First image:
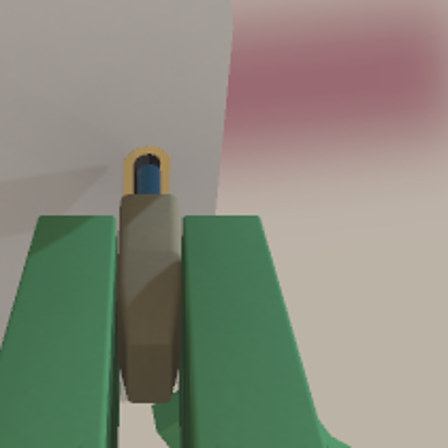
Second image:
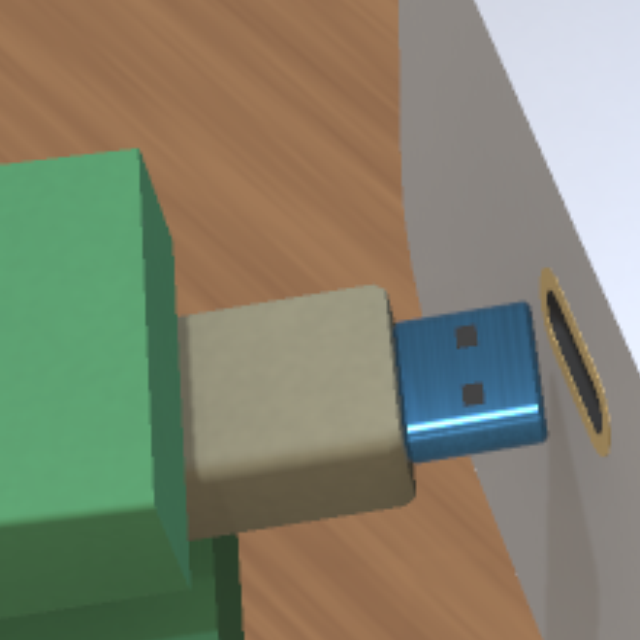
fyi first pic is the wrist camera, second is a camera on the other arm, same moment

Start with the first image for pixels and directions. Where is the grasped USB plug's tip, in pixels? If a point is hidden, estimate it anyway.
(149, 195)
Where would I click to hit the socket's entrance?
(146, 182)
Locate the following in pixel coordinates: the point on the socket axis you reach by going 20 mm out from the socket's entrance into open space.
(179, 330)
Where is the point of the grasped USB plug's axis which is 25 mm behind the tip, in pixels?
(149, 355)
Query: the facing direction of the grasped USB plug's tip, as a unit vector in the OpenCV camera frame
[0.00, -0.54, 0.84]
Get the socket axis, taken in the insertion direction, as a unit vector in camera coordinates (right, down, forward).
[-0.16, -0.70, 0.70]
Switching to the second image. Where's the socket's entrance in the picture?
(574, 361)
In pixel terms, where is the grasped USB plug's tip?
(539, 370)
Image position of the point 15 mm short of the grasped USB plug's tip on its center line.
(244, 418)
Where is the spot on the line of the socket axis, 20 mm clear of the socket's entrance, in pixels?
(186, 453)
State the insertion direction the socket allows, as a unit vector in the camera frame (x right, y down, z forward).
[0.95, -0.26, 0.16]
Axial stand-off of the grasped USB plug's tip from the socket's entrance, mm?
2 mm
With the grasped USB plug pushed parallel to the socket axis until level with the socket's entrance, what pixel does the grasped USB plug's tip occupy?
(575, 362)
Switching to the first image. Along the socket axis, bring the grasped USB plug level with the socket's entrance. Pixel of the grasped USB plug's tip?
(146, 182)
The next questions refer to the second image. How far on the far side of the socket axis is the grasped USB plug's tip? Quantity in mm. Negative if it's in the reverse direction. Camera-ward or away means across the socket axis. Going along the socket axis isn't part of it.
0
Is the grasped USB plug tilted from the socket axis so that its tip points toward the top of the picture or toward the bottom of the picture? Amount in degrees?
Down, 4°
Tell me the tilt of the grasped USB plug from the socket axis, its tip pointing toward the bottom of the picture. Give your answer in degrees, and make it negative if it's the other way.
+4
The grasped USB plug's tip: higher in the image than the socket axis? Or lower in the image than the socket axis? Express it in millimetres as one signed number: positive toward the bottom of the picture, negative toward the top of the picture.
0
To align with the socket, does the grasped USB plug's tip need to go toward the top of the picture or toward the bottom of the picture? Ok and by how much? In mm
0 mm
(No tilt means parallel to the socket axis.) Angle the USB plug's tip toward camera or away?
away
